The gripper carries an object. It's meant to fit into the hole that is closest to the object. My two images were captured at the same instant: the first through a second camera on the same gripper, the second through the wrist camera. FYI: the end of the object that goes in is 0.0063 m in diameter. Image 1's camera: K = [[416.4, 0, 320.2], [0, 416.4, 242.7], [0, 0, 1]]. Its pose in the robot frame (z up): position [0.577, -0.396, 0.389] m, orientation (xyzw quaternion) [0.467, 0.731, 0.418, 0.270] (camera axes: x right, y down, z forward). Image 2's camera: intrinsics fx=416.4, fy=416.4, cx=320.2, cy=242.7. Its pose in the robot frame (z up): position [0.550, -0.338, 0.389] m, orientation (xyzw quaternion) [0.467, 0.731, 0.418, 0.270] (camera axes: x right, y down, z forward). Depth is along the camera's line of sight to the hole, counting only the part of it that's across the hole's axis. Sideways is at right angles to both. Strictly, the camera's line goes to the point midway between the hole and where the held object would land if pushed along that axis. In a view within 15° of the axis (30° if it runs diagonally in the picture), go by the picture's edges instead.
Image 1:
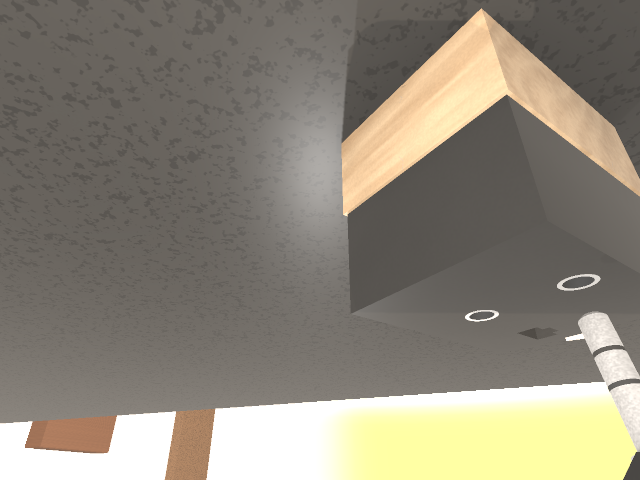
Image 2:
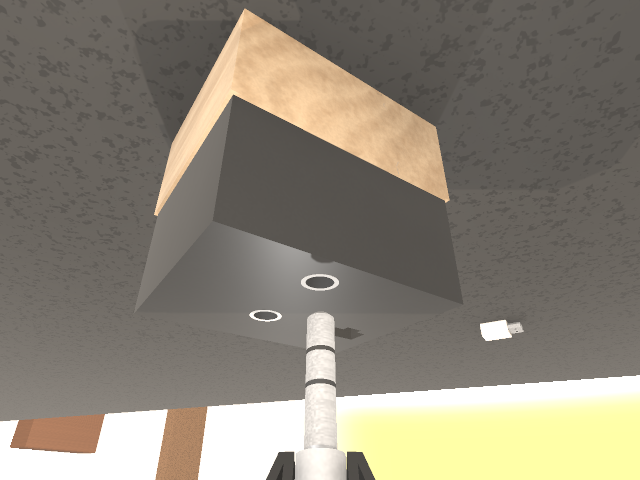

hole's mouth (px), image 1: (578, 282)
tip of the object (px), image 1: (591, 316)
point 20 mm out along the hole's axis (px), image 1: (605, 364)
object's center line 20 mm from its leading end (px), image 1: (633, 401)
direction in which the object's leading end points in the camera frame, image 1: [0.00, -0.75, 0.66]
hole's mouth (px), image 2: (319, 282)
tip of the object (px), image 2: (320, 316)
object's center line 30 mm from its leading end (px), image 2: (320, 455)
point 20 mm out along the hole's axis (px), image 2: (319, 364)
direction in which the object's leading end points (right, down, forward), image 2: [0.00, -0.75, 0.66]
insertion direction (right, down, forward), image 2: [0.01, -0.86, 0.51]
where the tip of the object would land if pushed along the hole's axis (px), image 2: (320, 282)
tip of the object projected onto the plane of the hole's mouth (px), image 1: (579, 282)
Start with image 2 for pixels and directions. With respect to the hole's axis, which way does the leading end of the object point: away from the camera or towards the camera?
away
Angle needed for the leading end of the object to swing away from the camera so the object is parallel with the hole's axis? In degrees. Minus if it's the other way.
-11
